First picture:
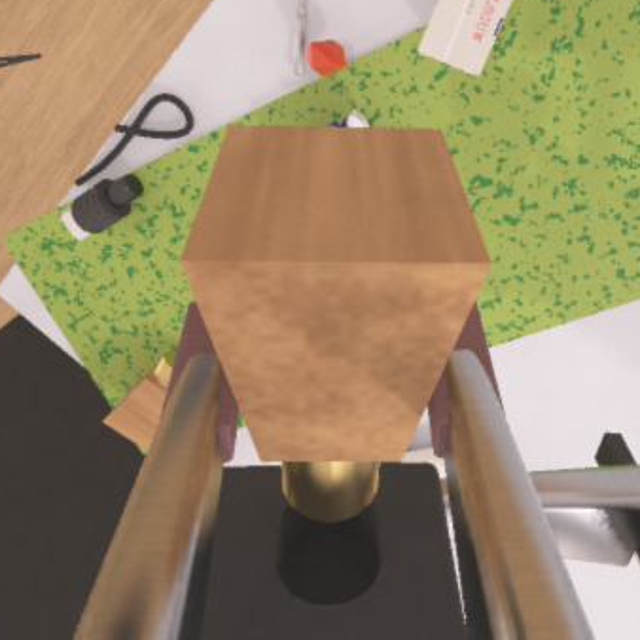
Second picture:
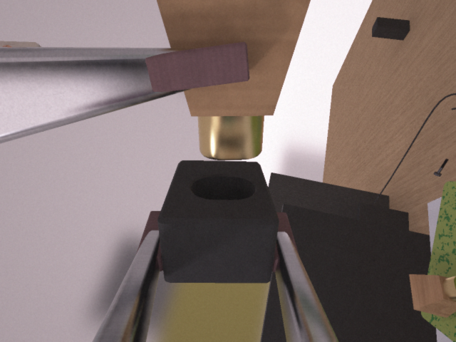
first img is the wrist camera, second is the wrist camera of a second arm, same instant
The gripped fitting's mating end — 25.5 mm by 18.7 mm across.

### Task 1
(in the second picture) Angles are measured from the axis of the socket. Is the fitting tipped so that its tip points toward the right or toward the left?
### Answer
Its tip points toward the right.
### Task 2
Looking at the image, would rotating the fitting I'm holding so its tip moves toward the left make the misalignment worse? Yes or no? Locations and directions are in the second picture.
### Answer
No
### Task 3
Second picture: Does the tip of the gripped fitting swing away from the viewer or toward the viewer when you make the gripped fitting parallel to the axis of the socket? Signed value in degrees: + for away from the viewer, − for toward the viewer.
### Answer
-1
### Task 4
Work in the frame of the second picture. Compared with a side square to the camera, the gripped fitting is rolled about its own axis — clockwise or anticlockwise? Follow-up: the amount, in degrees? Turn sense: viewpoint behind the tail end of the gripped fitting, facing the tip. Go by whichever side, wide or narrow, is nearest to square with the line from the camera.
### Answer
anticlockwise, 2°
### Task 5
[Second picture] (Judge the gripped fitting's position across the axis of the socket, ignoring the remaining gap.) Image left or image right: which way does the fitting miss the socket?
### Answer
Image right
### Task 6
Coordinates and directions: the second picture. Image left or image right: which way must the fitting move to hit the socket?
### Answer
Image left
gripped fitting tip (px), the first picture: (330,468)
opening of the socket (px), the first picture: (329,536)
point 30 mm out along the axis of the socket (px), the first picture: (328,426)
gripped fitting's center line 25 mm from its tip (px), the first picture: (332,371)
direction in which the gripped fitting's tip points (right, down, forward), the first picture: [-0.04, 0.89, 0.45]
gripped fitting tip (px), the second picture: (230,151)
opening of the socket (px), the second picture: (223,185)
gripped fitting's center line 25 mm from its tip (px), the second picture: (231,87)
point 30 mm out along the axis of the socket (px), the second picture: (224,117)
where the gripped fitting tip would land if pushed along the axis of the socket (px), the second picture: (229,186)
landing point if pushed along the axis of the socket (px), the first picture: (330,524)
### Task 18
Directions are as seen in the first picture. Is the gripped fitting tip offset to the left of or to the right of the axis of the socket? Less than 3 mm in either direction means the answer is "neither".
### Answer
neither
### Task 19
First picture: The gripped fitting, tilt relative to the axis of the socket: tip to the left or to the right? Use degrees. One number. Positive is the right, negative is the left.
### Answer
-1
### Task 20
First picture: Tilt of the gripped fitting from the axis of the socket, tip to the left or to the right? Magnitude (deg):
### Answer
left, 1°
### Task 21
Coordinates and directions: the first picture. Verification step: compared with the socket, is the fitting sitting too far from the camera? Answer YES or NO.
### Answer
YES
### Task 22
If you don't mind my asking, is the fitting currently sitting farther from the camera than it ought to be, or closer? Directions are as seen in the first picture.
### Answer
farther
